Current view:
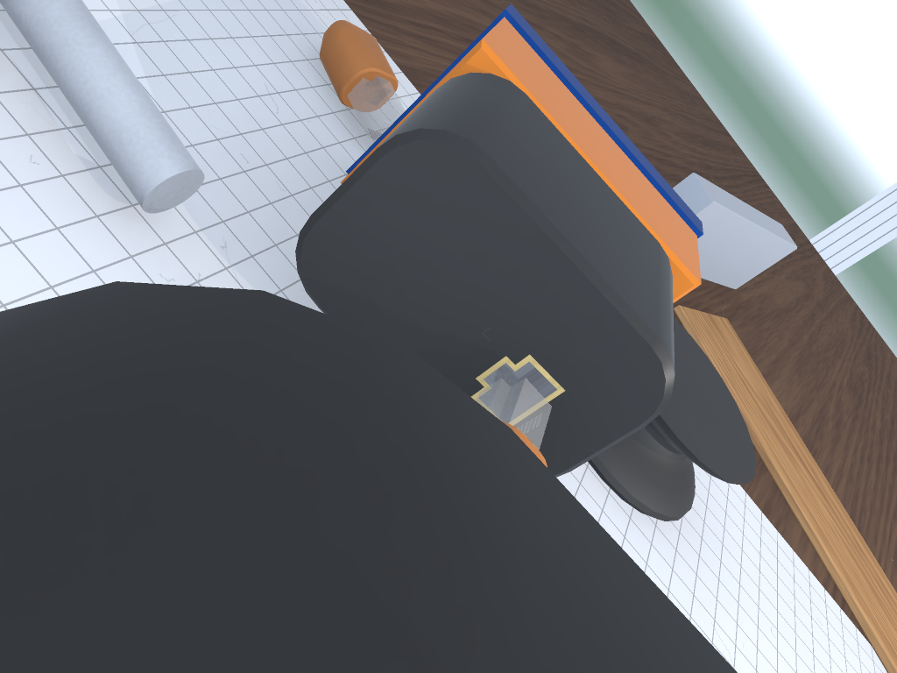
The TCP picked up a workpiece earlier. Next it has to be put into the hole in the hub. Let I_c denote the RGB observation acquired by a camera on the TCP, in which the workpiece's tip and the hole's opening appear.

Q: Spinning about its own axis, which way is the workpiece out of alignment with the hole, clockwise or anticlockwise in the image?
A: It's out clockwise.
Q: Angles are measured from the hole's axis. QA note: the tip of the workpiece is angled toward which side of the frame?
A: Right
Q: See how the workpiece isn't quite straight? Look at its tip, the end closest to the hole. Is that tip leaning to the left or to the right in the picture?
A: Right
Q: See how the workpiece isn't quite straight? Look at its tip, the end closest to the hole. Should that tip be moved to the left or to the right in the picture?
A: Left
